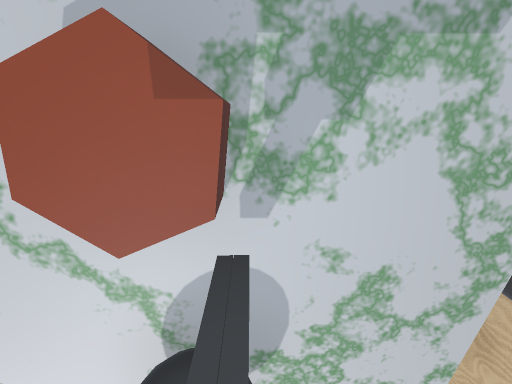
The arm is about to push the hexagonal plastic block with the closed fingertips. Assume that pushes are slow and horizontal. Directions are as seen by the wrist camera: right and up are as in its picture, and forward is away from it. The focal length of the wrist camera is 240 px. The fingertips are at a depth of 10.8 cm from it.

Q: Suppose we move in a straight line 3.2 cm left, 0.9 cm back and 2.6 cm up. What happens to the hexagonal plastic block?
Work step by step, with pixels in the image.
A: The push goes from (233, 265) to (155, 210).
In the image, it goes mostly left.
The center of mass is at (131, 147). Projected to the push's height, it's at (122, 149).
The push's line passes below the center of mass.
Pushing left, below the center of mass, turns it clockwise.
Answer: It slides, and turns clockwise by about 10° (seen from above).

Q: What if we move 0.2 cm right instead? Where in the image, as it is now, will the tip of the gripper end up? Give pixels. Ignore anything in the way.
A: (238, 265)

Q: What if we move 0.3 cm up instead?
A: (233, 259)

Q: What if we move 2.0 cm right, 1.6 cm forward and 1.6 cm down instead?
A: (274, 288)
